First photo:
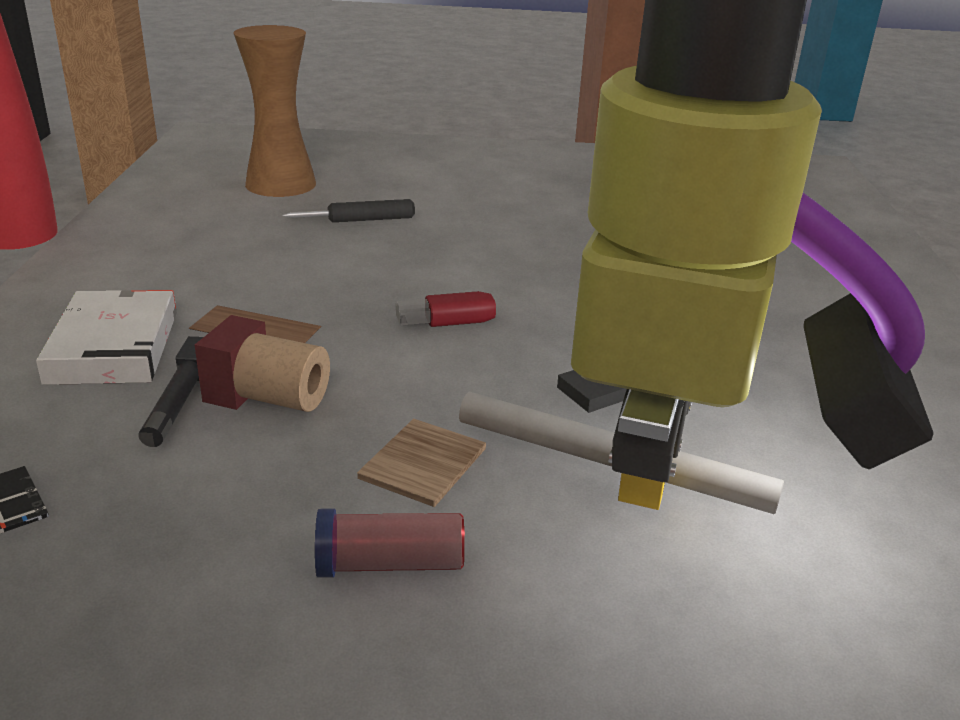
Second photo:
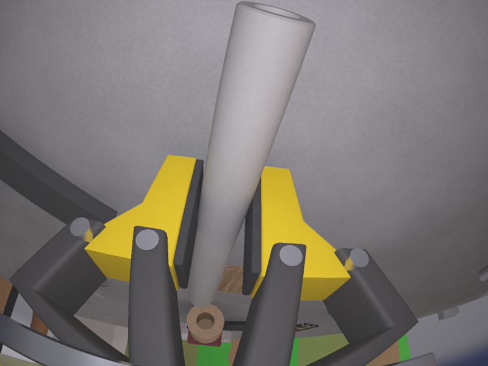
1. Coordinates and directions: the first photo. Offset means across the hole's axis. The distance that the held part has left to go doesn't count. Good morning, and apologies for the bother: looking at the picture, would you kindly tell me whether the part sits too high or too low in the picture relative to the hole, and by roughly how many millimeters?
Too high, by 2.0 mm

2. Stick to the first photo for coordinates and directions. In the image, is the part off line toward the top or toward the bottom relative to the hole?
Toward the top

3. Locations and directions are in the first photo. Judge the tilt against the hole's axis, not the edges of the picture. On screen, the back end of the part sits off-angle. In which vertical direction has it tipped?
Down

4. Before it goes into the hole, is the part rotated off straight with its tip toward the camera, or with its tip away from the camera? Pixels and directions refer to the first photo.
It's rotated with its tip away from the camera.

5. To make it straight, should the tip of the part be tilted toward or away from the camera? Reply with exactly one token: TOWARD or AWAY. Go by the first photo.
TOWARD
